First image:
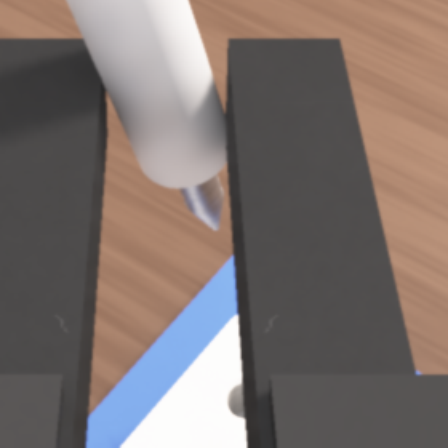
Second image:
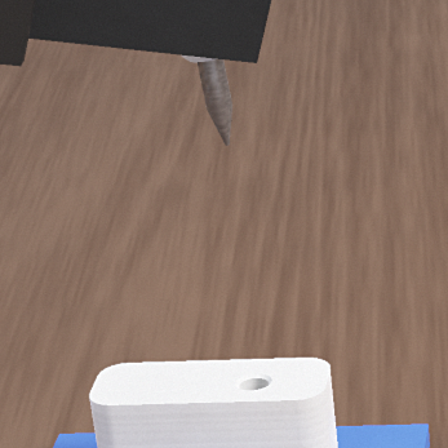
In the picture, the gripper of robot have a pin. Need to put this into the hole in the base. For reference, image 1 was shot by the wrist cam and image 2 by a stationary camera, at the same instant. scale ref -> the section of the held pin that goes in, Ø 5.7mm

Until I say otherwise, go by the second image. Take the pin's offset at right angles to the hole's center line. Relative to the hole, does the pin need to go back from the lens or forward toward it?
Forward toward the lens, 3.6 mm.
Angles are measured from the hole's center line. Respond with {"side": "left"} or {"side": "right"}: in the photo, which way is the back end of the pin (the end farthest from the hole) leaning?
{"side": "left"}
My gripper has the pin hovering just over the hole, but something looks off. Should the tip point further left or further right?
Further left.
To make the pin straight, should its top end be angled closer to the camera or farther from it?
It should be angled closer to the camera.
